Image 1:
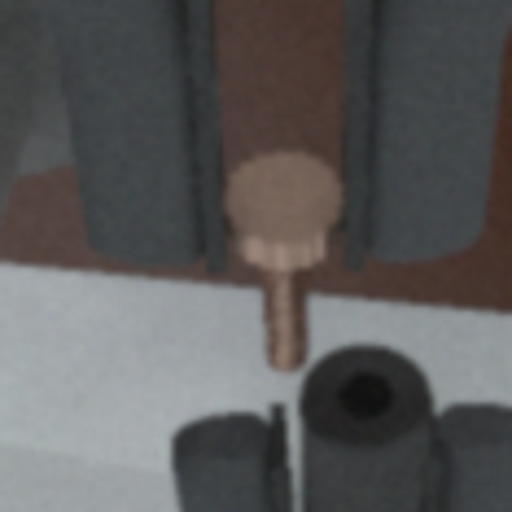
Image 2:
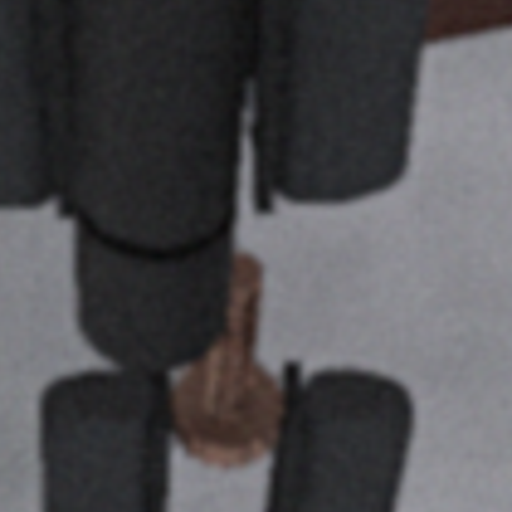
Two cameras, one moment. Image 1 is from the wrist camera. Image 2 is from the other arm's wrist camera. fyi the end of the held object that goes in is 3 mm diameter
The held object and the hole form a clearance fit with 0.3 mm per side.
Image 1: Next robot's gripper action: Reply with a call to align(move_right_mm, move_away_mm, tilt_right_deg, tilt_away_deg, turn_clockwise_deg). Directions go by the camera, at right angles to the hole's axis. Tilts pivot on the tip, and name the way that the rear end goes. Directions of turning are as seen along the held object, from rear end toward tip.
align(5.1, -2.9, 0, 0, 0)
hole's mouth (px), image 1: (365,395)
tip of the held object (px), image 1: (287,356)
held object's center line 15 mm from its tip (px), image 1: (284,215)
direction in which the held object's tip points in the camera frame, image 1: [0.03, 0.56, 0.83]
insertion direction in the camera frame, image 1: [0.03, 0.56, 0.83]
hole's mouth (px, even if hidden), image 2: (152,312)
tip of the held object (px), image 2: (239,270)
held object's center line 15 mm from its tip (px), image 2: (226,407)
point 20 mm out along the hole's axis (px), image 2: (146,488)
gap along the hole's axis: 0.2 mm
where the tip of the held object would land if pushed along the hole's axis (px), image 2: (239,268)
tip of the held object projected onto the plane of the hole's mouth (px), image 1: (287,358)
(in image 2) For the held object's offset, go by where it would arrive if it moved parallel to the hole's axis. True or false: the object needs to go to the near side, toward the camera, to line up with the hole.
True
